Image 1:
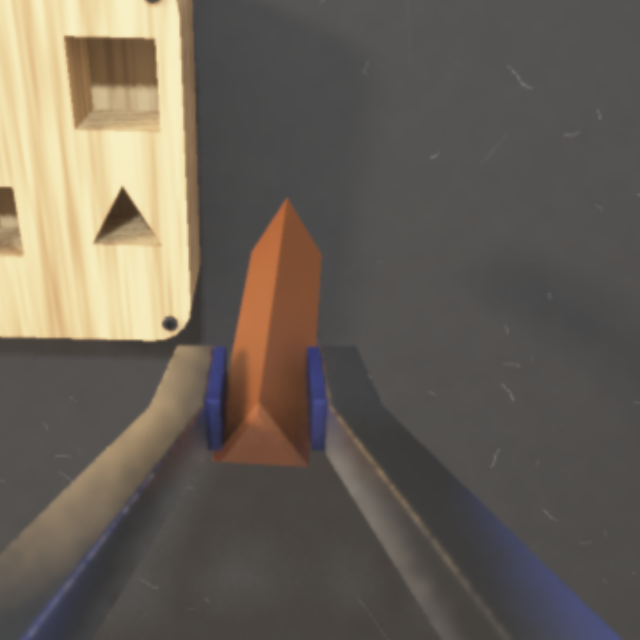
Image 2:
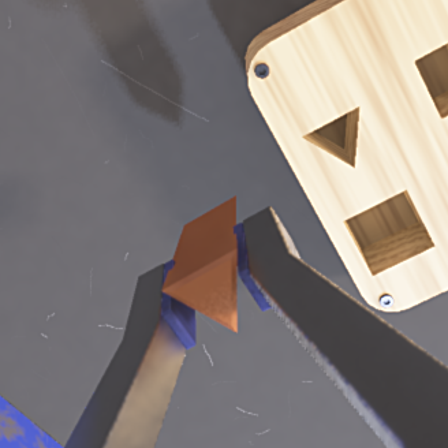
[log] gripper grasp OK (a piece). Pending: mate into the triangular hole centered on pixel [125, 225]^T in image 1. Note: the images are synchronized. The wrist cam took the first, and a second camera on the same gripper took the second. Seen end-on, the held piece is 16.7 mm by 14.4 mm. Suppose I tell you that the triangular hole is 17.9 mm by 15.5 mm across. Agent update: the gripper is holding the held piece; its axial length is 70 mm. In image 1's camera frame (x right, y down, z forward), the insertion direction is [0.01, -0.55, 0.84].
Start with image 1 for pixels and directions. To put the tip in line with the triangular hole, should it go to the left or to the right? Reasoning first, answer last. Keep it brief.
Tip at (287, 233), triangular hole at (125, 225)
Gap along the axis ≈ 10.4 mm
Pushed straight in, it lands at (286, 217)
Its miss has a component of 155.2 px to the right
Scale that way ≈ 4.08 px/mm
Offset = 155.2 / 4.08 = 38.0 mm
Final answer: left

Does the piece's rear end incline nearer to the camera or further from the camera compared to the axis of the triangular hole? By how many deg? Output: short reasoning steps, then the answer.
Tip at (287, 233)
50 mm back along its center line: (268, 371)
If it were straight, that would be at (289, 336)
The difference has a component of 40.1 px further from the camera
At about 4.81 px/mm, that's 40.1 / 4.81 = 8.3 mm
Its rear end leans asin(8.3 / 50) = 10° that way, so its tip points nearer to the camera
Final answer: further, 10°

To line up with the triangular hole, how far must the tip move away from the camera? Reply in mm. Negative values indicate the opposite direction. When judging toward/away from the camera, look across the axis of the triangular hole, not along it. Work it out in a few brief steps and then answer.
Image 1: tip at (287, 233), triangular hole at (125, 225)
Image 2: tip at (218, 224), triangular hole at (338, 137)
Let g be the gap along the axis, d the offset away from image 1's camera, and s the offset to the right in image 1
s ≈ 38.0 mm
In image 1 it looks -15.5 mm out along the axis: 0.4 g + 0.89 d - 0.23 s = -15.5
In image 2 it looks 4.8 mm out along the axis: 0.28 g - 0.93 d - 0.25 s = 4.8
Solving: g = 10.4 mm, d = -12.3 mm
Final answer: 12.3

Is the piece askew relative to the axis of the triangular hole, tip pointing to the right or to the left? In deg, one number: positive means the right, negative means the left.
2

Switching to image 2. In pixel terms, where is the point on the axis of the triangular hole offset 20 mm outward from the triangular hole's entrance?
(349, 156)

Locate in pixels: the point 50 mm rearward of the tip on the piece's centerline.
(214, 267)

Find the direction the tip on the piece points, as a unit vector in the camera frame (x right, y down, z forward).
[0.07, -0.18, 0.98]

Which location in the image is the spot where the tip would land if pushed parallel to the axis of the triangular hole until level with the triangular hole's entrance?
(218, 212)

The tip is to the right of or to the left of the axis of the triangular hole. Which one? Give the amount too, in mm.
left, 37.5 mm

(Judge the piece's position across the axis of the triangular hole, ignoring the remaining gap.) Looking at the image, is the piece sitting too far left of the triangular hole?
Yes
